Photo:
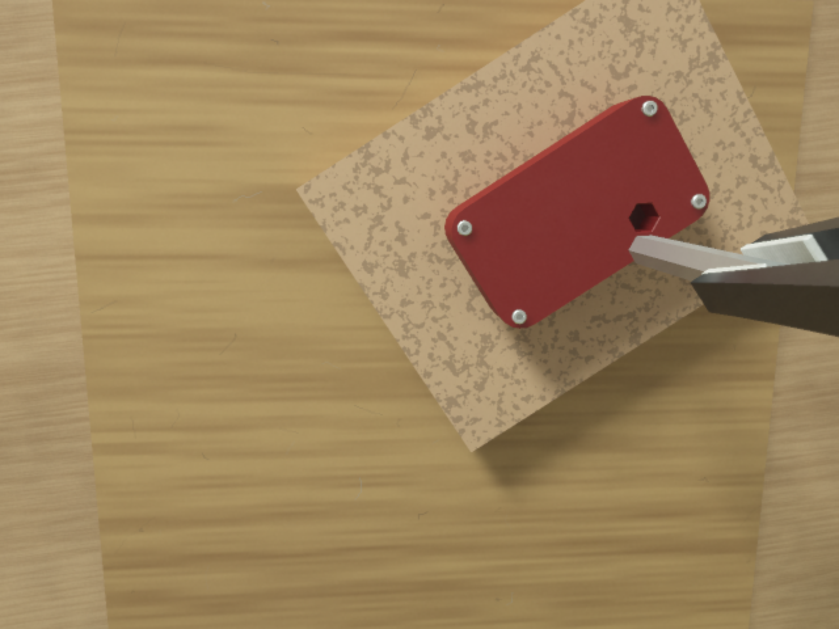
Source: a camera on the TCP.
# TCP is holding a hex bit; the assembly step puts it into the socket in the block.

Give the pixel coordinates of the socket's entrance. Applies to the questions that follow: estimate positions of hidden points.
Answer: [644, 217]
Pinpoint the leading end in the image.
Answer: [642, 249]
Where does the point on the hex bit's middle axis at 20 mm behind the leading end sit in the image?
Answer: [672, 257]
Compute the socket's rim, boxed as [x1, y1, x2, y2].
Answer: [630, 203, 658, 231]
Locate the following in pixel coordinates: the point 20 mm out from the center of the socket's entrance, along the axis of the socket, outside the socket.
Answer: [671, 220]
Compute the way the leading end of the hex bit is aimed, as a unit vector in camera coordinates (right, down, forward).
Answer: [-0.11, -0.21, 0.97]
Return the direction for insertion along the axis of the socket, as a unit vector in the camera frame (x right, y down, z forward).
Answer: [-0.09, -0.18, 0.98]
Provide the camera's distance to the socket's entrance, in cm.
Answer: 24.7 cm
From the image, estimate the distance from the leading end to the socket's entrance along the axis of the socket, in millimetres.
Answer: 17
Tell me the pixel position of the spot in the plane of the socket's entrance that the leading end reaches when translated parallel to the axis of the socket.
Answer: [622, 244]
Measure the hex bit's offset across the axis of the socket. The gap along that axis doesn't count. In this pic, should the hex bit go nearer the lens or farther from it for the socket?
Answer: Farther
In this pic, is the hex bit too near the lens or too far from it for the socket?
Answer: Too near
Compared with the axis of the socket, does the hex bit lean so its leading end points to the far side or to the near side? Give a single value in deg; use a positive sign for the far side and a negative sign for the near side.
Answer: -1
